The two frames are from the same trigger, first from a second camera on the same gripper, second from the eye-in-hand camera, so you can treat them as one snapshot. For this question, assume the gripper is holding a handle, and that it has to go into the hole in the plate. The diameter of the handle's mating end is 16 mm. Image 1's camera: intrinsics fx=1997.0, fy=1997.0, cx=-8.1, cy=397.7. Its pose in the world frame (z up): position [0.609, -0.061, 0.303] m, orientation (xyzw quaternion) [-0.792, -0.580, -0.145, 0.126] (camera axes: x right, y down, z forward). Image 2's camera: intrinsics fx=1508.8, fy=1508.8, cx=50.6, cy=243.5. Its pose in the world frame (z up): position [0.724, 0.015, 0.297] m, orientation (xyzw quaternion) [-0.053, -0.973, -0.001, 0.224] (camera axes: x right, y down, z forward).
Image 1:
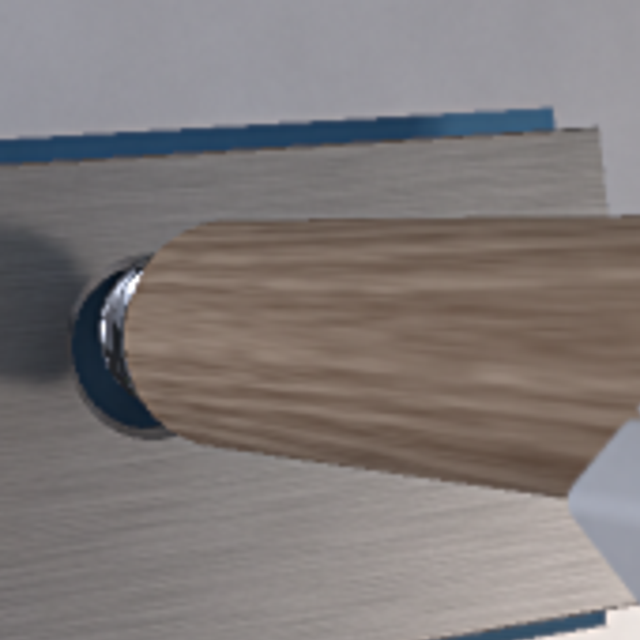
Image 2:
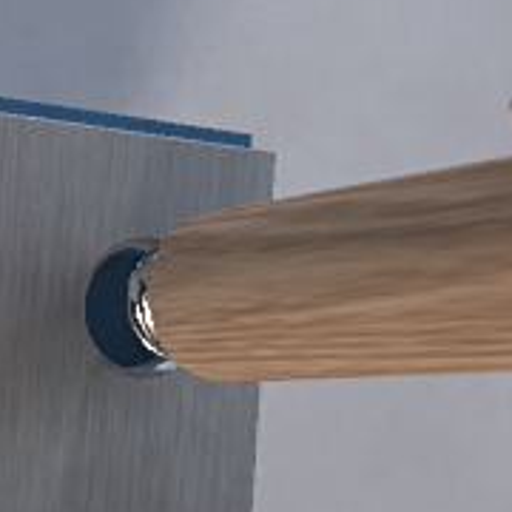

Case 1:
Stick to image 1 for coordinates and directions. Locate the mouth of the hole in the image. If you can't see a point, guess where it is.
(151, 347)
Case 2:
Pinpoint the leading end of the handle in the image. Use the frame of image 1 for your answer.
(169, 330)
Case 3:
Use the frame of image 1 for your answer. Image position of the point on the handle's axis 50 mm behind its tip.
(445, 349)
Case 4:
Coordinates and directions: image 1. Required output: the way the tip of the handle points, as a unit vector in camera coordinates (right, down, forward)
[-0.33, -0.06, 0.94]
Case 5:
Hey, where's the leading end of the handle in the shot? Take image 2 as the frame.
(178, 301)
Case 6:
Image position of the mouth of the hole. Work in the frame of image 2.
(144, 308)
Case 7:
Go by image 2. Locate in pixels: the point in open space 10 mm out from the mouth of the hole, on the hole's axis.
(182, 309)
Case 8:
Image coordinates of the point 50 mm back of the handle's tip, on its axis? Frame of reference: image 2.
(397, 277)
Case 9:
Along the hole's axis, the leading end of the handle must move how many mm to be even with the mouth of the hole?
6.6 mm
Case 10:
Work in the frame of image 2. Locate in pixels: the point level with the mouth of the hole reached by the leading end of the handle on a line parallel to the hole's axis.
(153, 300)
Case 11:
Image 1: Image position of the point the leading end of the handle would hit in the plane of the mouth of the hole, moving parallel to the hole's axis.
(140, 334)
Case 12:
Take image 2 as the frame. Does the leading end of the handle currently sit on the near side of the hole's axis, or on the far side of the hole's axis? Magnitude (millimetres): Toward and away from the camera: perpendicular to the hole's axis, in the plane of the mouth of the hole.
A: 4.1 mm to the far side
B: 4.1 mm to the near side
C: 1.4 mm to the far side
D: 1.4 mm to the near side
C
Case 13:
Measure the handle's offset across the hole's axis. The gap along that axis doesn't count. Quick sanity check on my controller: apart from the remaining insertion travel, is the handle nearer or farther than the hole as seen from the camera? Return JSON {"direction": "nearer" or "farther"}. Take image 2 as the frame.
{"direction": "farther"}
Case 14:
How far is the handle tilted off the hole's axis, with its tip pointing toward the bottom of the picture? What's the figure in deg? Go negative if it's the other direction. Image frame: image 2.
3
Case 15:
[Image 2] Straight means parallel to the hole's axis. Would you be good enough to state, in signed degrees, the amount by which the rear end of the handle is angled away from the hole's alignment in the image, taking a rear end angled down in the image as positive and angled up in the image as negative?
-3°
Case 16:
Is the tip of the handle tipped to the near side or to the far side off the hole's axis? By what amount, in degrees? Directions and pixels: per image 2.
far side, 5 degrees
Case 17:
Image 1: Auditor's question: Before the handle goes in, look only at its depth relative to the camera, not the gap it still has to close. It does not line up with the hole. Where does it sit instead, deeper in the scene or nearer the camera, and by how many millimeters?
Nearer the camera, 1.1 mm
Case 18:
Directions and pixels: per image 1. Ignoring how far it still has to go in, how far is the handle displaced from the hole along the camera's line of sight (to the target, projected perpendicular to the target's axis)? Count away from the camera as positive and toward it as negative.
-1.1 mm
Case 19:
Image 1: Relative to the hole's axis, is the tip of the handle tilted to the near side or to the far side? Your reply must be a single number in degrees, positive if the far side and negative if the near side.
3
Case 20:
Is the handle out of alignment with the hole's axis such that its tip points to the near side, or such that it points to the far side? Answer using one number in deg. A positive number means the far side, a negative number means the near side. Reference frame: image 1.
3
